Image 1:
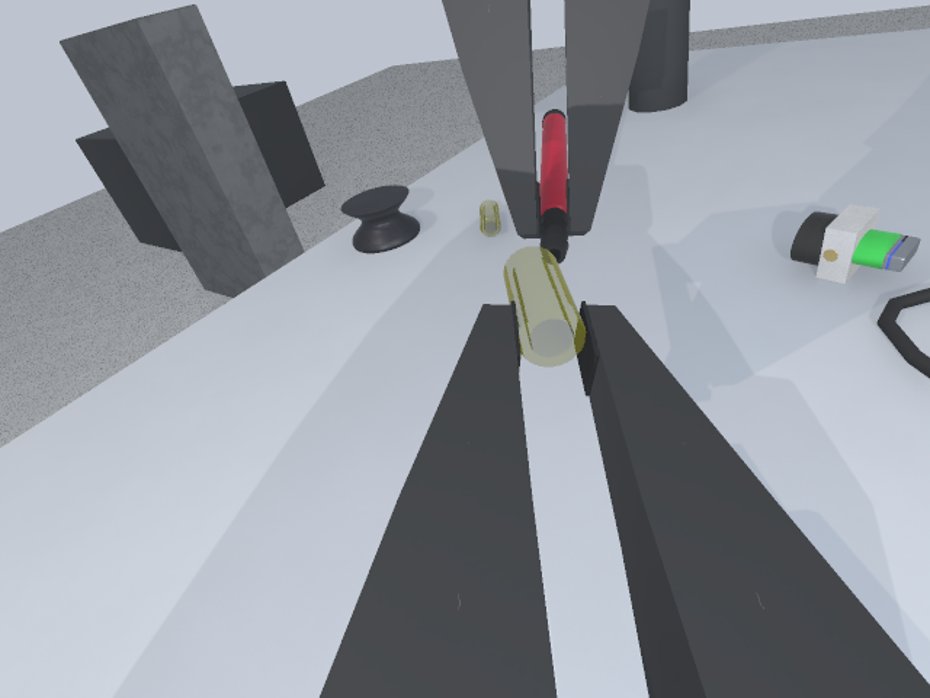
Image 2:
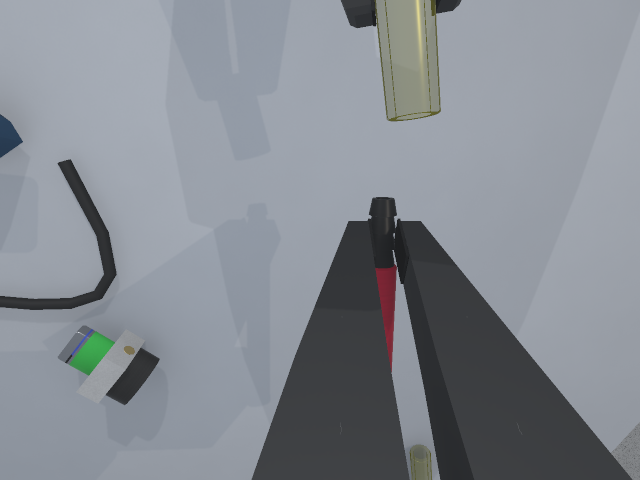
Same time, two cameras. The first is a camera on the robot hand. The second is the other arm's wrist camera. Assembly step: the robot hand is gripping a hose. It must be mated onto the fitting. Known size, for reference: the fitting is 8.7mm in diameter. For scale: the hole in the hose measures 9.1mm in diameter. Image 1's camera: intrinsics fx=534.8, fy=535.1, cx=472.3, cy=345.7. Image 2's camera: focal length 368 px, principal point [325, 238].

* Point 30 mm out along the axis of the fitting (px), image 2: [387, 93]
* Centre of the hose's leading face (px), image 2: [413, 116]
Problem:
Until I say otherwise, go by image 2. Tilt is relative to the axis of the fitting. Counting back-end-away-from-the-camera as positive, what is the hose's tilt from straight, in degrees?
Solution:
-11 degrees
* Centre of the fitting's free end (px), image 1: [554, 255]
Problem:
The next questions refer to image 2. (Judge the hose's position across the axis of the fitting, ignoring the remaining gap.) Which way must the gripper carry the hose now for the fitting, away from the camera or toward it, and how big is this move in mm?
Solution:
Away from the camera, 9.1 mm.
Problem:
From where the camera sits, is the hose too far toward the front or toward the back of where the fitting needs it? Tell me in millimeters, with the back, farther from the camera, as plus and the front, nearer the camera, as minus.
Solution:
-9.1 mm
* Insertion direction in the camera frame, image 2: [0.00, 0.97, 0.24]
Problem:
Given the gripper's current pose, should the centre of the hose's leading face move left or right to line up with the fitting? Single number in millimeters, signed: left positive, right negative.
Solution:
7.3
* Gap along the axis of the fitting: 23.1 mm
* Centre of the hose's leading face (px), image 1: [530, 271]
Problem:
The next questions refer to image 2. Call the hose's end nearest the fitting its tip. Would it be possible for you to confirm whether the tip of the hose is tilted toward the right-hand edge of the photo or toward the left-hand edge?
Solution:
It is tilted toward the right-hand edge.
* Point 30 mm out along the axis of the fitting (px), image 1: [554, 320]
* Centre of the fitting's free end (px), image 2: [383, 198]
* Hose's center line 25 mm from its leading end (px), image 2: [405, 7]
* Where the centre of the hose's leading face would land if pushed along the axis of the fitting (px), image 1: [533, 225]
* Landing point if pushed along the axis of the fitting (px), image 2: [408, 203]
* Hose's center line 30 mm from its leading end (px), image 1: [549, 332]
